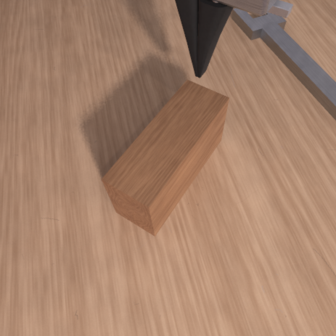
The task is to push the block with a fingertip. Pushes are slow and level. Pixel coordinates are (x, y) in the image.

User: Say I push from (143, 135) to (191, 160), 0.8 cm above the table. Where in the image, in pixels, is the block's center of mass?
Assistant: (171, 156)

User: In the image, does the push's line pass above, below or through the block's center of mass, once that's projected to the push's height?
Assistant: Above it

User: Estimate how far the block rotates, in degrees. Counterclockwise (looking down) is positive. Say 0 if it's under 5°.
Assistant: -36
